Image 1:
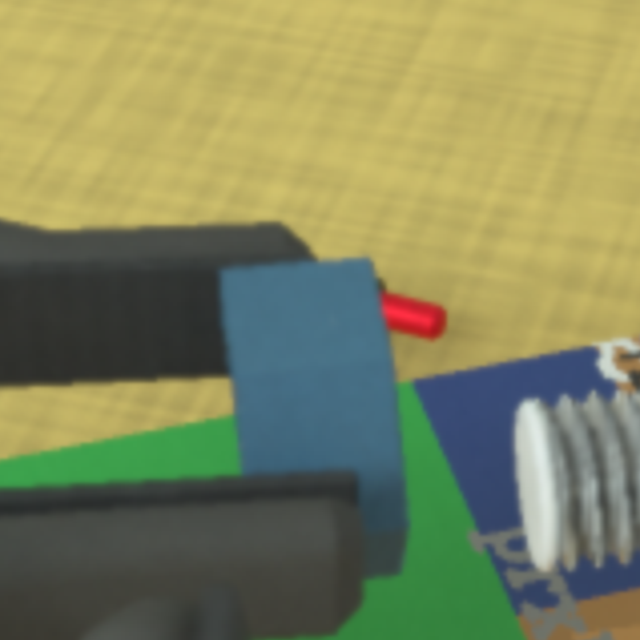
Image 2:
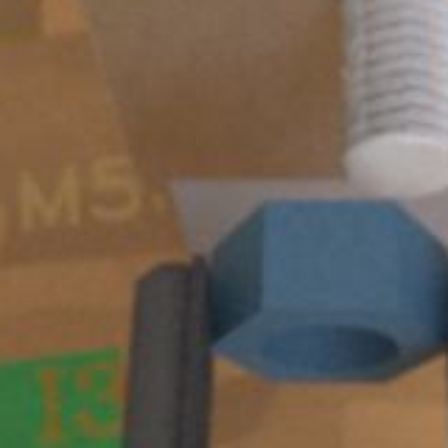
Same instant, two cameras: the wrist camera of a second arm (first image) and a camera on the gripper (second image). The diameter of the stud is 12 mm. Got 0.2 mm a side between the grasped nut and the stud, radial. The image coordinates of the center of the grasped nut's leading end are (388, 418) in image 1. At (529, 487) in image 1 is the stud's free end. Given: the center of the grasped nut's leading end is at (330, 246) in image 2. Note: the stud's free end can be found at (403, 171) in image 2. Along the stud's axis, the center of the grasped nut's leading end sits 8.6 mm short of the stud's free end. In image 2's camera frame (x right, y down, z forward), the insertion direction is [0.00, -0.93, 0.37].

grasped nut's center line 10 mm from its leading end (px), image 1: (242, 433)
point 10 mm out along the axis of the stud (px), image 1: (382, 502)
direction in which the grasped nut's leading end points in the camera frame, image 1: [0.98, -0.12, 0.15]
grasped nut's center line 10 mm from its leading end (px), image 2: (330, 347)
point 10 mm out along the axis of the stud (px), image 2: (406, 265)
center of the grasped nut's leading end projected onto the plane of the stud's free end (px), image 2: (330, 165)
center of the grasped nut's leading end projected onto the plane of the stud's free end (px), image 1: (511, 406)

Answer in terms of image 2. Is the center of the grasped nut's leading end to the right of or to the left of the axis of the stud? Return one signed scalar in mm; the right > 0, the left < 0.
-7.1

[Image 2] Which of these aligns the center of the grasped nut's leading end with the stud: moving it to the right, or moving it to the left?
right

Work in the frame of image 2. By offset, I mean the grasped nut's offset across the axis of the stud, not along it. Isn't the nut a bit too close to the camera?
Yes

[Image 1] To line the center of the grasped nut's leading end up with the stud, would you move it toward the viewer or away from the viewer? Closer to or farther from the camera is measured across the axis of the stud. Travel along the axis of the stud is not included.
toward

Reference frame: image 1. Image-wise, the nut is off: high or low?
High

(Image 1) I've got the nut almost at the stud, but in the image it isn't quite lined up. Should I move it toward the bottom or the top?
bottom
